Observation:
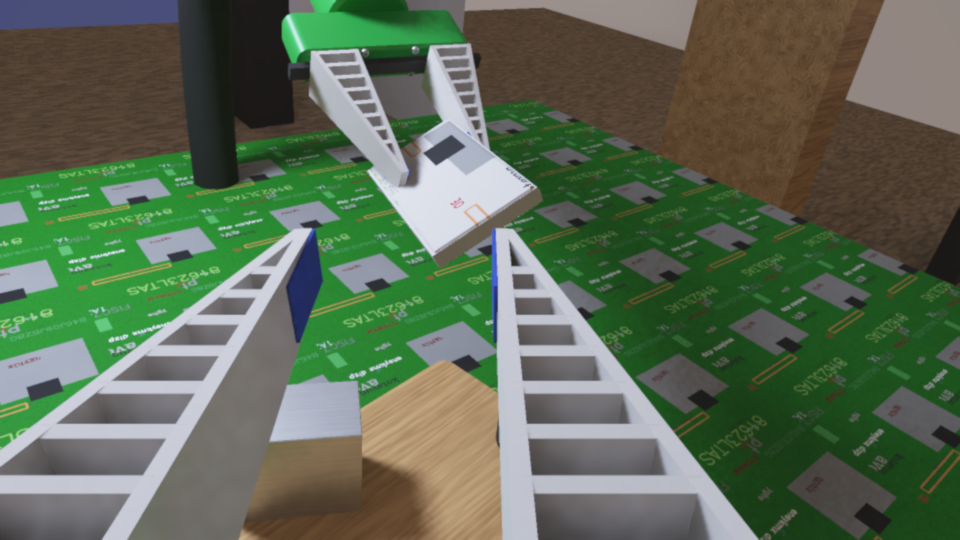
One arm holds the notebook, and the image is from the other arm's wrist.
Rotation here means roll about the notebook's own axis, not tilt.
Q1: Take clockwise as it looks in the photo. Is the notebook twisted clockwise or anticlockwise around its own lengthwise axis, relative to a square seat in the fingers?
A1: Anticlockwise

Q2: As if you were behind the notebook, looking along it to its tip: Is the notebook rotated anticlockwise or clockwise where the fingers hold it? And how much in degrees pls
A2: 28 degrees clockwise
